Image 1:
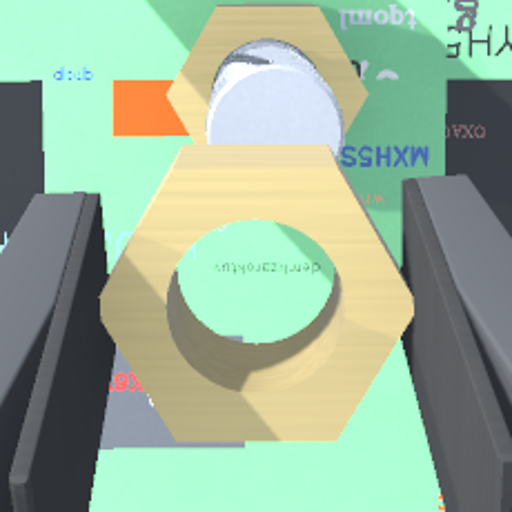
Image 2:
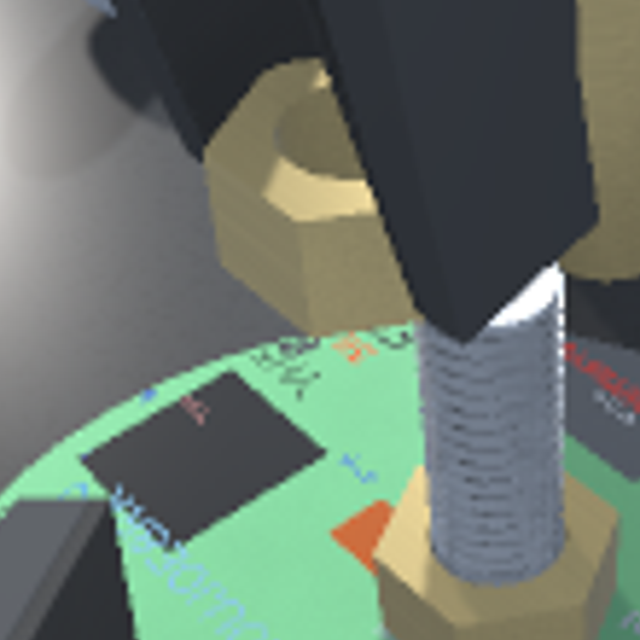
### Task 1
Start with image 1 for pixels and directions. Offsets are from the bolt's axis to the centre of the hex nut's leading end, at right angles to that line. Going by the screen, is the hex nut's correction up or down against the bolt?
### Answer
The correction is up on the screen.

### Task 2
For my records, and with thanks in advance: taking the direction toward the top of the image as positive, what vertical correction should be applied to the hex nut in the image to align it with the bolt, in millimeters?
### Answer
+12.4 mm

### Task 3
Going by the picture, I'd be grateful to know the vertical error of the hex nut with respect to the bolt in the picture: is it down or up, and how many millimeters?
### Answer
Down, 12.4 mm

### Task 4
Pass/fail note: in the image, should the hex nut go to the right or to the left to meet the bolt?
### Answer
To the right

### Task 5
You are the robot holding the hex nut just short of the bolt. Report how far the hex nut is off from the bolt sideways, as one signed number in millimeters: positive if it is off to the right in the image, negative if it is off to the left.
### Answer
-2.3 mm
